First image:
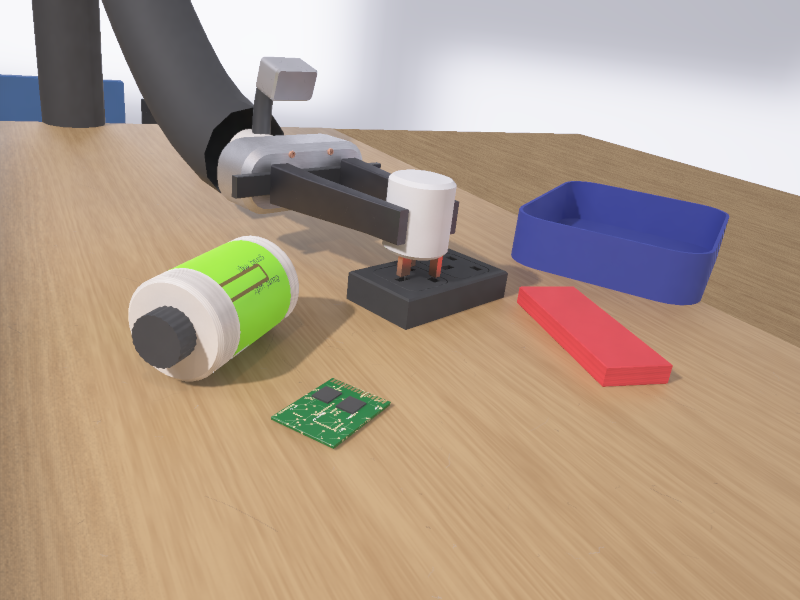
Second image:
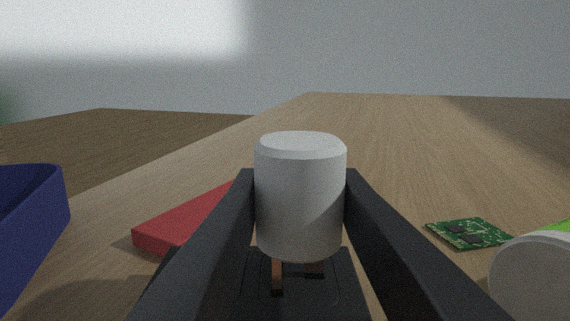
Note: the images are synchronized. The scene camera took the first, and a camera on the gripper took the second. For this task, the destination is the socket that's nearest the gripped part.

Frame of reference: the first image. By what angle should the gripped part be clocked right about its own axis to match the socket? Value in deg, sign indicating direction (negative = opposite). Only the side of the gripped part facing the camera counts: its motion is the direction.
0.0
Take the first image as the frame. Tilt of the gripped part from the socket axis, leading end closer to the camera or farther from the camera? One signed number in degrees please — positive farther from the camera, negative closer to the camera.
0.2
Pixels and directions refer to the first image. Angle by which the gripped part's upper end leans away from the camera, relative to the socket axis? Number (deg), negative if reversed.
-0.2
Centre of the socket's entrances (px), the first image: (410,276)
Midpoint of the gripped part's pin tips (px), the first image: (411,273)
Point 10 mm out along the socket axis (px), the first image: (412,262)
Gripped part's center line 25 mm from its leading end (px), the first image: (415,235)
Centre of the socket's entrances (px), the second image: (297,275)
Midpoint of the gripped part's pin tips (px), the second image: (297,270)
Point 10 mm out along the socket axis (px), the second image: (298,256)
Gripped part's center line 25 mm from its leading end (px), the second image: (298,221)
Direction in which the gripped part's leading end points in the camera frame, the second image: [0.00, 0.96, 0.28]
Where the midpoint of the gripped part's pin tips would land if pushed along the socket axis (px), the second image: (297,274)
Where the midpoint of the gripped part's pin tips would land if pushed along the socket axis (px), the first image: (410,277)
